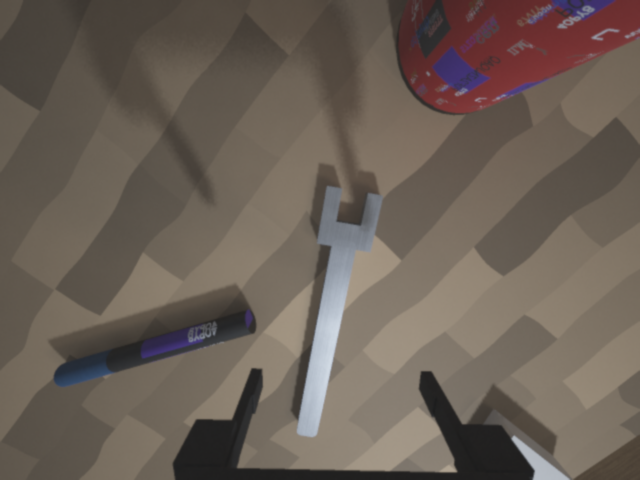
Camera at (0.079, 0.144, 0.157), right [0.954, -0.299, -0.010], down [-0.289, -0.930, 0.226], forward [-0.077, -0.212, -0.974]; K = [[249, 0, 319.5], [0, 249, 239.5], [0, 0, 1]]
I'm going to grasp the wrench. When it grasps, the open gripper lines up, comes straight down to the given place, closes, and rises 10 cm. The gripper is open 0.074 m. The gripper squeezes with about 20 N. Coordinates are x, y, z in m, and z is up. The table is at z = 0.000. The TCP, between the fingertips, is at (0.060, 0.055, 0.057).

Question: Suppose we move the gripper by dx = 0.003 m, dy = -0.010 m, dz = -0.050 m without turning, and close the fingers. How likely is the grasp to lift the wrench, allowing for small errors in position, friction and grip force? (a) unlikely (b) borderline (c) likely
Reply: b

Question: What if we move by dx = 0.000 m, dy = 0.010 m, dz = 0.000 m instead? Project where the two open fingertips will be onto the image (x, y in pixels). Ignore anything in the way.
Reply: (255, 359) and (414, 361)

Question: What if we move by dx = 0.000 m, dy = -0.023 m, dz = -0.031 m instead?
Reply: (287, 369) and (408, 371)
